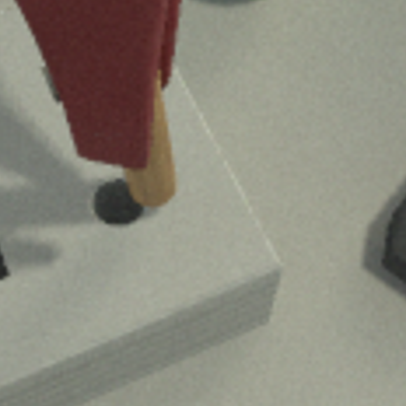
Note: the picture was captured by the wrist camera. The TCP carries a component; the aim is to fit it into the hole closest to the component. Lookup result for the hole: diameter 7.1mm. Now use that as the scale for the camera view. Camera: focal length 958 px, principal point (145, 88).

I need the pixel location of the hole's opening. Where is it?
(118, 200)
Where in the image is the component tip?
(153, 184)
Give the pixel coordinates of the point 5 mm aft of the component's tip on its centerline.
(149, 170)
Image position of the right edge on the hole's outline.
(144, 198)
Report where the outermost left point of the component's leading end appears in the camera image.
(128, 186)
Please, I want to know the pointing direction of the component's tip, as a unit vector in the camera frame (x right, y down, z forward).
[0.09, 0.44, 0.89]
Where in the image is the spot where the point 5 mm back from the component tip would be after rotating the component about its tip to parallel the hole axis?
(152, 166)
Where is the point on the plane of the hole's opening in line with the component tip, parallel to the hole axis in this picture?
(153, 200)
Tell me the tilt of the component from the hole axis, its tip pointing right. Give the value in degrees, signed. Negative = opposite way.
4
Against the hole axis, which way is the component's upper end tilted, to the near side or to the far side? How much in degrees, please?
Near side, 6°
